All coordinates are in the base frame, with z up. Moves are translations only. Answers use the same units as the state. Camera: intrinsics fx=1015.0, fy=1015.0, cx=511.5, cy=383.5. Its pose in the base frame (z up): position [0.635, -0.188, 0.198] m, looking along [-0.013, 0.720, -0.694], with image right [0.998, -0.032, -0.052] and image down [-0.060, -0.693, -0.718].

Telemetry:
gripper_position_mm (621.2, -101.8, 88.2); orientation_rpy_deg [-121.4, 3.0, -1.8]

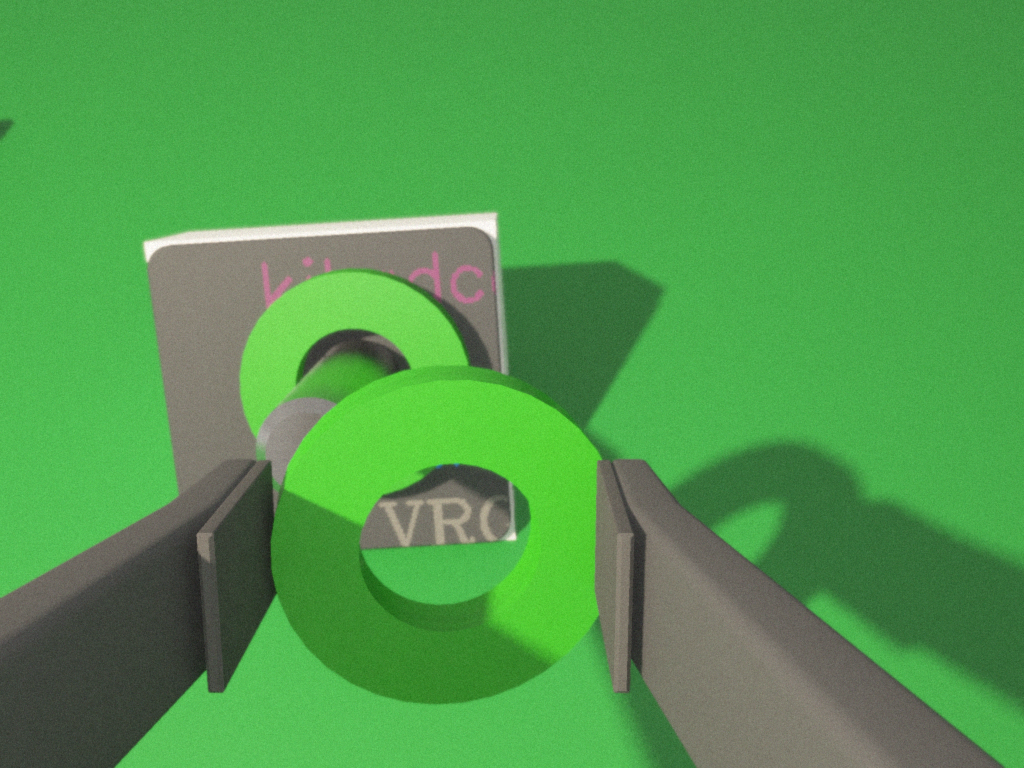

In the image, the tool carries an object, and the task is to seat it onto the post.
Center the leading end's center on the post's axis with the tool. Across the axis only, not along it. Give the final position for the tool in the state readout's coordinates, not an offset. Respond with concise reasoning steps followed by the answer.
Now at (621.2, -101.8, 88.2)
Move by (-22.4, 3.2, 5.3)
x: 621.2 - 22.4 = 598.8
y: -101.8 + 3.2 = -98.6
z: 88.2 + 5.3 = 93.5
Final answer: (598.8, -98.6, 93.5)

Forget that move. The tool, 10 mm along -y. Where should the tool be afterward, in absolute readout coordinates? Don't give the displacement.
(621.2, -111.8, 88.2)
